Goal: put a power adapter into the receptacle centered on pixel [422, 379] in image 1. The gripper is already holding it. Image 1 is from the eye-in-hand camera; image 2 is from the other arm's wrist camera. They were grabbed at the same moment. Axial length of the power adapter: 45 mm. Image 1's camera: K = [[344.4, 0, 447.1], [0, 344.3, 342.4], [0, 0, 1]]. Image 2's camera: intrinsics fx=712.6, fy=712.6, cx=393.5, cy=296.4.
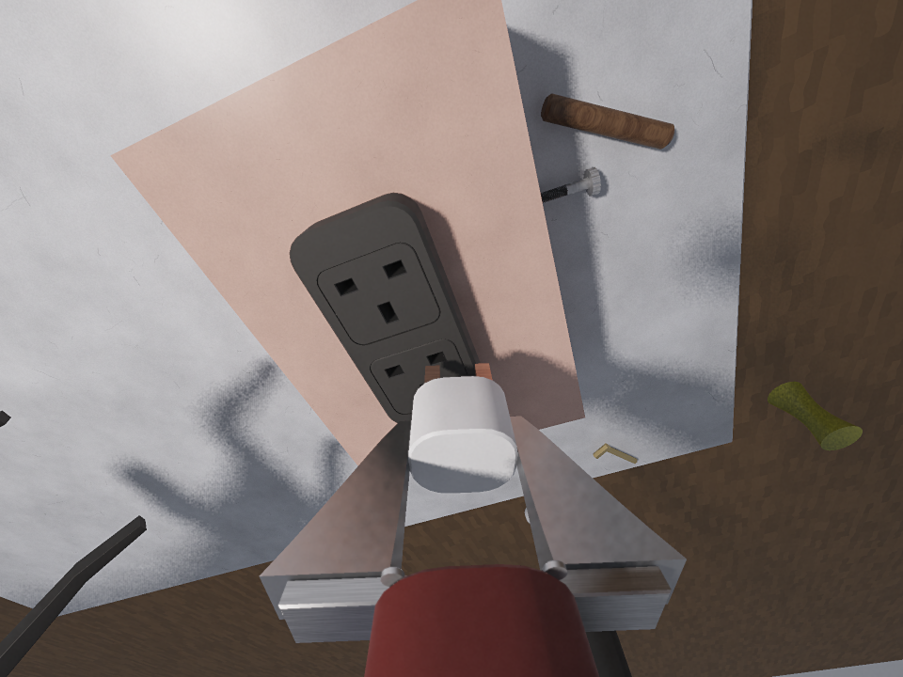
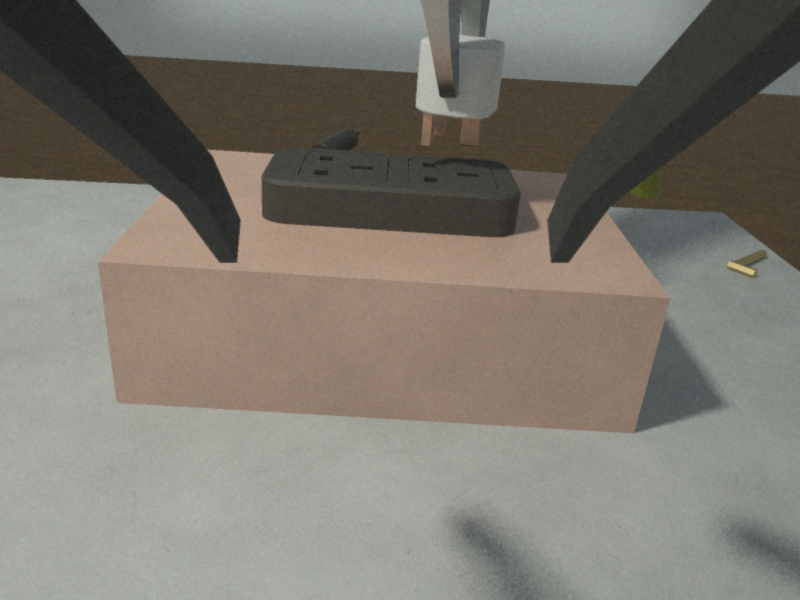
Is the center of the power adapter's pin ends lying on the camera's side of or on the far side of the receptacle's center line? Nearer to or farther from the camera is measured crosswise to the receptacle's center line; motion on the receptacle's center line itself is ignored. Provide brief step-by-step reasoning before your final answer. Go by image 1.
Image 1: tip at (457, 383), receptacle at (422, 379)
Image 2: tip at (453, 142), receptacle at (451, 173)
Let g be the gap along the axis, d the offset away from image 1's camera, and s the offset to the right in image 1
s ≈ 16.7 mm
In image 1 it looks 1.0 mm out along the axis: 0.63 g + 0.77 d - 0.06 s = 1.0
In image 2 it looks 14.0 mm out along the axis: 0.96 g - 0.08 d + 0.27 s = 14.0
Solving: g = 9.5 mm, d = -5.1 mm
=> camera's side
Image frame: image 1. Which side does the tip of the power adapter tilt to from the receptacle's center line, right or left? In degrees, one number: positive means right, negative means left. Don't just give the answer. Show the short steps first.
Tip at (457, 383)
30 mm back along its center line: (461, 433)
If it were straight, that would be at (461, 433)
The difference has a component of 0.0 px left
At about 2.55 px/mm, that's 0.0 / 2.55 = 0.0 mm
Its tail end leans asin(0.0 / 30) = 0° that way
=> 0
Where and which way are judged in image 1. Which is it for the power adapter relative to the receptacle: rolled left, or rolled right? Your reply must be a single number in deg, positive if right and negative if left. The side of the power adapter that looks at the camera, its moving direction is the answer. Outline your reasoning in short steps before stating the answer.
Across its tip, its midline runs from (427, 385) to (488, 382)
Matched to the receptacle, that would run from (429, 392) to (486, 375)
So it's rolled about 18° right
=> 18
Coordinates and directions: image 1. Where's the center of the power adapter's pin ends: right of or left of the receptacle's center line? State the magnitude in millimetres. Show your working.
Tip at (457, 383), receptacle at (422, 379)
Gap along the axis ≈ 9.4 mm
Pushed straight in, it lands at (456, 371)
Its miss has a component of 34.0 px right
Scale that way ≈ 2.04 px/mm
Offset = 34.0 / 2.04 = 16.7 mm
=> right, 16.7 mm
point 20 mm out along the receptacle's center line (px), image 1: (421, 408)
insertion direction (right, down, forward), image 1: [-0.02, -0.55, 0.84]
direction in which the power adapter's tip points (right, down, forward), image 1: [-0.02, -0.55, 0.84]
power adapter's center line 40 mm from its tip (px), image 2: (462, 52)
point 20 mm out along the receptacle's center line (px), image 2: (455, 128)
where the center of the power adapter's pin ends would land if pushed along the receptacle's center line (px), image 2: (451, 162)
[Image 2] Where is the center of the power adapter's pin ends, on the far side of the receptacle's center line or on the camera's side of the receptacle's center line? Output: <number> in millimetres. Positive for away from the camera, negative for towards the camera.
17.5
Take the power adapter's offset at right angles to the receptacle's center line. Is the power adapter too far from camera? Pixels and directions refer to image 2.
Yes
